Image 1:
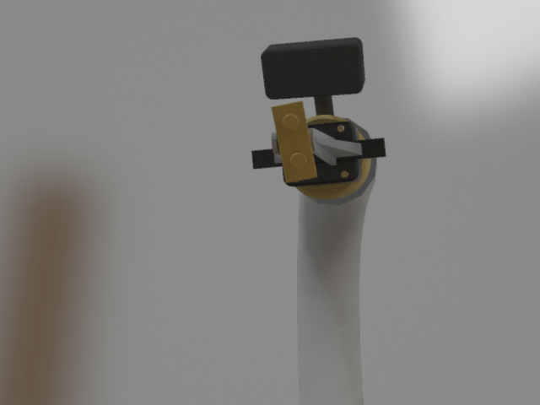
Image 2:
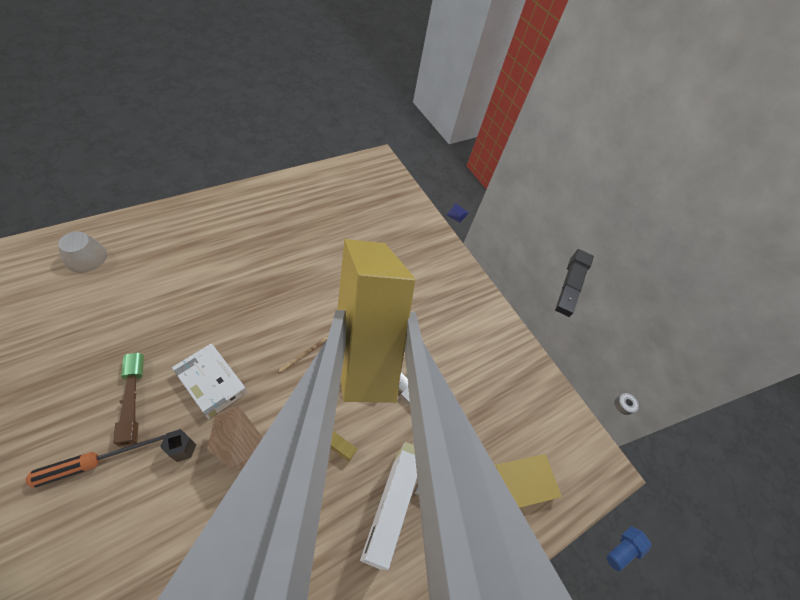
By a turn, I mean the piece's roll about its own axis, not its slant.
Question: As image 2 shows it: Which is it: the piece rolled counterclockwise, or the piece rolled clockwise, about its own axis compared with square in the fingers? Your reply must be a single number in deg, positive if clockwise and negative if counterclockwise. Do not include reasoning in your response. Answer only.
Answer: 6
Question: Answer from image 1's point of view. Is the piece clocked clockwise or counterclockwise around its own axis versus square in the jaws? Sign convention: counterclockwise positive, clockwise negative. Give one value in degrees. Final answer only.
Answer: 6
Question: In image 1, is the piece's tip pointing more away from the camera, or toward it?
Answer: Toward
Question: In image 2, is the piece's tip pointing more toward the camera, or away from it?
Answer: Away
